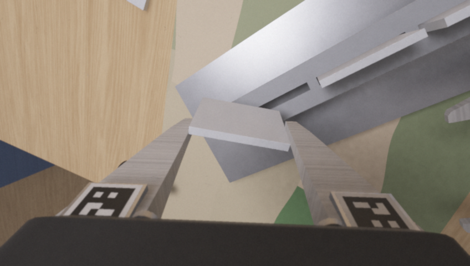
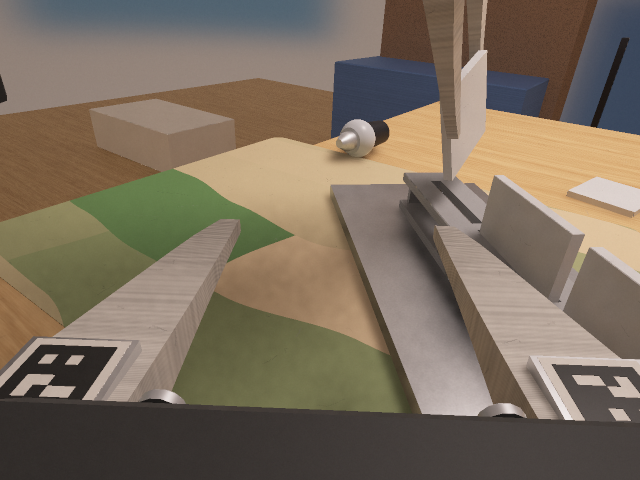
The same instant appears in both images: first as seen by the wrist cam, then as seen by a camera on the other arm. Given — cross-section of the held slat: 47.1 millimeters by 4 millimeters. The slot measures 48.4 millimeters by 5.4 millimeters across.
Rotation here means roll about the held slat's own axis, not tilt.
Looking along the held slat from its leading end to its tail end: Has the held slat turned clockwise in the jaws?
No
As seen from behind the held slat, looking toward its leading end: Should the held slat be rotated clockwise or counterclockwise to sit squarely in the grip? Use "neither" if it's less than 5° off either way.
Counterclockwise
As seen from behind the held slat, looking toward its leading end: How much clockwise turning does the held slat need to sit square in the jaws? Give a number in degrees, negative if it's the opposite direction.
-9.2
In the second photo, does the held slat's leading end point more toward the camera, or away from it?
Away
